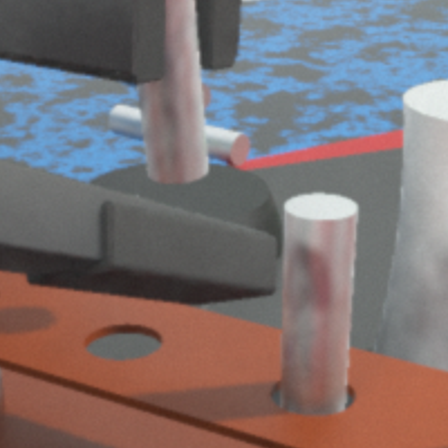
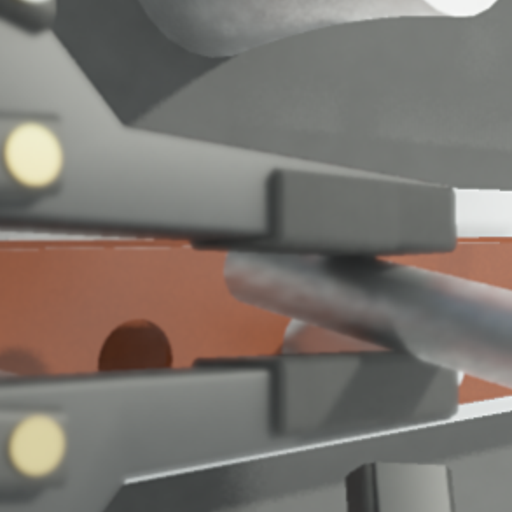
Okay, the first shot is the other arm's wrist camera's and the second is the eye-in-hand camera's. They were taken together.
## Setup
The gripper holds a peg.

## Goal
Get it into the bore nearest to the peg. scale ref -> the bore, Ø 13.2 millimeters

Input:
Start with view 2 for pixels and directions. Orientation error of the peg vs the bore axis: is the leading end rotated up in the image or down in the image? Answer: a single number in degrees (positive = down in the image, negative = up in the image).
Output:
-6
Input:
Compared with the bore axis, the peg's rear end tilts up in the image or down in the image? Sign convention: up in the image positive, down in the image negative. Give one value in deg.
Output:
-6
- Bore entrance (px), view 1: [123, 341]
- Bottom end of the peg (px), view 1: [178, 170]
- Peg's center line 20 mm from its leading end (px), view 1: [165, 47]
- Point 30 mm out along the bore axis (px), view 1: [112, 165]
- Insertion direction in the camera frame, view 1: [0.00, 0.84, 0.54]
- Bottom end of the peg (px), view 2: [254, 266]
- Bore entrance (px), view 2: [136, 363]
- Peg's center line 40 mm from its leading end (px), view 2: [480, 330]
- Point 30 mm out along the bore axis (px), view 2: [267, 390]
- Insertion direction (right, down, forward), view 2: [-0.74, -0.09, 0.66]
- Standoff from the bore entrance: 2.5 cm
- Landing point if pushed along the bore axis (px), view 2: [146, 256]
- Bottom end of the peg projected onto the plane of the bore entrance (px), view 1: [182, 308]
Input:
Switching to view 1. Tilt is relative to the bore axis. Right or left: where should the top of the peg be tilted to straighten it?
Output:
right
